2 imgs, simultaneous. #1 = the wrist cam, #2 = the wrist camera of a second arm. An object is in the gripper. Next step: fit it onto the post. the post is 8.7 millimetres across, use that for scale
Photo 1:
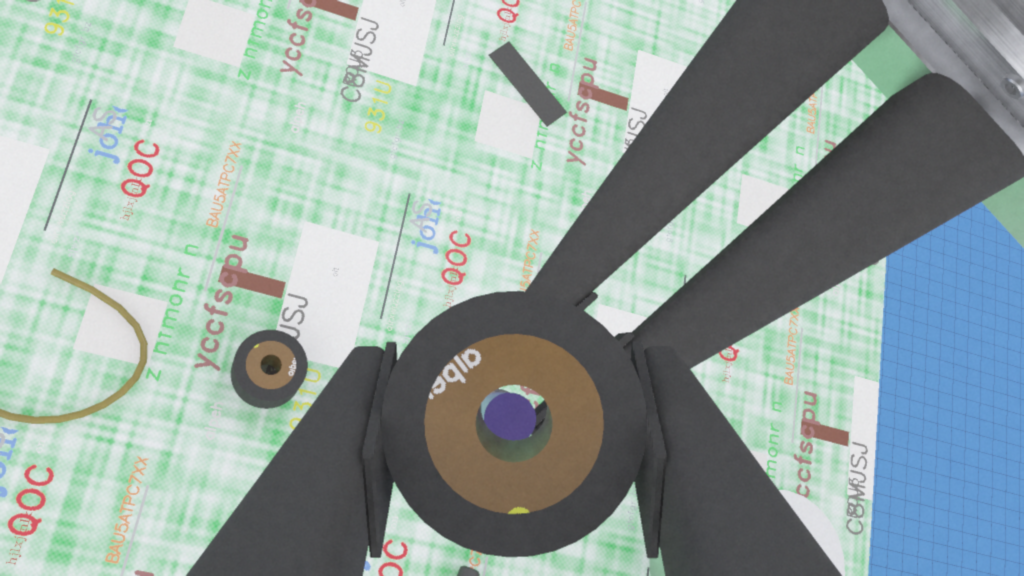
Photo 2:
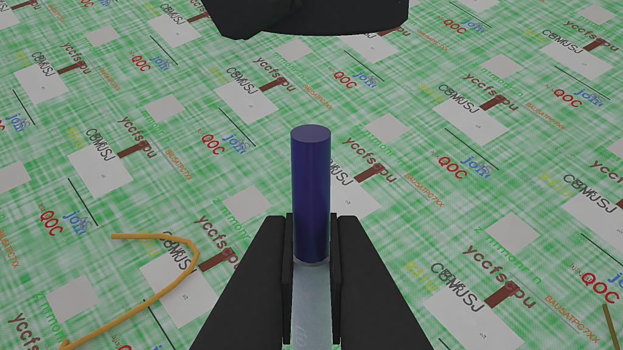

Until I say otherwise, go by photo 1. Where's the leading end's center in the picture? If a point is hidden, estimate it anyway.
[514, 407]
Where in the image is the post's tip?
[509, 418]
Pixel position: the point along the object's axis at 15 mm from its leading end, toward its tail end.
[514, 418]
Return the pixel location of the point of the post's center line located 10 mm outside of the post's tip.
[515, 420]
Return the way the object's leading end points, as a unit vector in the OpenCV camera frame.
[0.00, 0.02, 1.00]
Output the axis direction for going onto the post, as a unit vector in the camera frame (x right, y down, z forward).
[-0.08, 0.10, 0.99]
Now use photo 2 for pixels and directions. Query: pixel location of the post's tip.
[310, 133]
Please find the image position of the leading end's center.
[323, 20]
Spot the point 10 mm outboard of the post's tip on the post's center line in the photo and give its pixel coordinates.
[310, 89]
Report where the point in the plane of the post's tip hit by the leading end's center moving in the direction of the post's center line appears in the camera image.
[322, 133]
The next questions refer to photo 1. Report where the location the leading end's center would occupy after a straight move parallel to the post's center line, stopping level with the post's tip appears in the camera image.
[501, 405]
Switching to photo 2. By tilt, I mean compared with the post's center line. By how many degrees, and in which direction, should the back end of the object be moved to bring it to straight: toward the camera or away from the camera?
7°, toward the camera
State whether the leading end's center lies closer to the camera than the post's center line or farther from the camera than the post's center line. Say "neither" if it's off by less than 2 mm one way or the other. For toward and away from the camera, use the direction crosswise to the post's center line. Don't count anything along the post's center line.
neither
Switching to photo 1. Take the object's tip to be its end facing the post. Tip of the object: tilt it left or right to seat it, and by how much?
Left by 5°
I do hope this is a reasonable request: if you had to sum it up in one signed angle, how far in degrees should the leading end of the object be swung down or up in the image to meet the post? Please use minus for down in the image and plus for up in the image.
-4°
